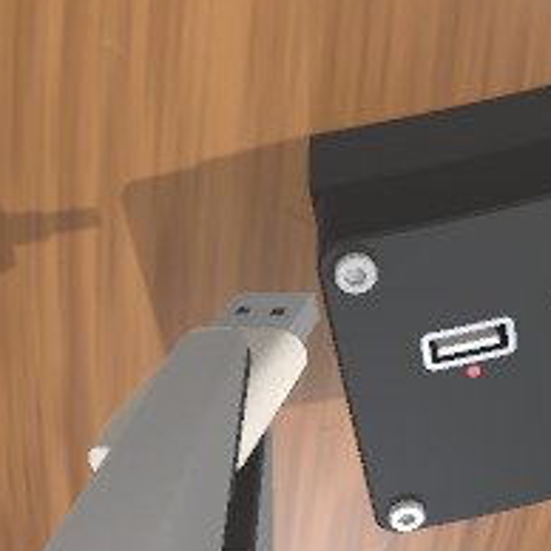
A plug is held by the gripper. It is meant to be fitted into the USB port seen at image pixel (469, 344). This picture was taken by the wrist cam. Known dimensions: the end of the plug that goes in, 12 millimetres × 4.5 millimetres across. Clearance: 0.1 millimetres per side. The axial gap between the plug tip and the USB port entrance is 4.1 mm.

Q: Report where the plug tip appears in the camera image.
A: (278, 304)

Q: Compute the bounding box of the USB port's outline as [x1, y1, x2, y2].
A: [428, 322, 509, 364]

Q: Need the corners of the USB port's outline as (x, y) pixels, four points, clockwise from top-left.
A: (428, 340), (506, 322), (509, 347), (432, 364)

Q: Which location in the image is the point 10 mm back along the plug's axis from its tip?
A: (252, 340)

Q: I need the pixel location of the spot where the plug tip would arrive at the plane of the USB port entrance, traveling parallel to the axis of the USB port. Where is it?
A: (279, 292)

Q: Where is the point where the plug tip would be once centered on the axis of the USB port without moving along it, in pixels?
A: (473, 357)

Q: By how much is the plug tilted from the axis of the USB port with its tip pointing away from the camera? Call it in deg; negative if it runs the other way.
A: -0.8

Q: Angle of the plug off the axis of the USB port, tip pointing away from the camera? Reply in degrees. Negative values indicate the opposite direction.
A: -0.8

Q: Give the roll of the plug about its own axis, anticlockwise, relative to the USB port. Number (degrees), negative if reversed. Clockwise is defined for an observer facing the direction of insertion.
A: 0.0

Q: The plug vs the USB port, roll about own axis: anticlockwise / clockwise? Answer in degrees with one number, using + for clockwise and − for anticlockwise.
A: 0.0

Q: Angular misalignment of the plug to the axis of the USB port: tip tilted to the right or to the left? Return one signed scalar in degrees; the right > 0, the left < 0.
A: 18.8

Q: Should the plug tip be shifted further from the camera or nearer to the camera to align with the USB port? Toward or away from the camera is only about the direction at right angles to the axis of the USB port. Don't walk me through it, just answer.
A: further

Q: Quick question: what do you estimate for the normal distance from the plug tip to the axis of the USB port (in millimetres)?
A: 30.8 mm
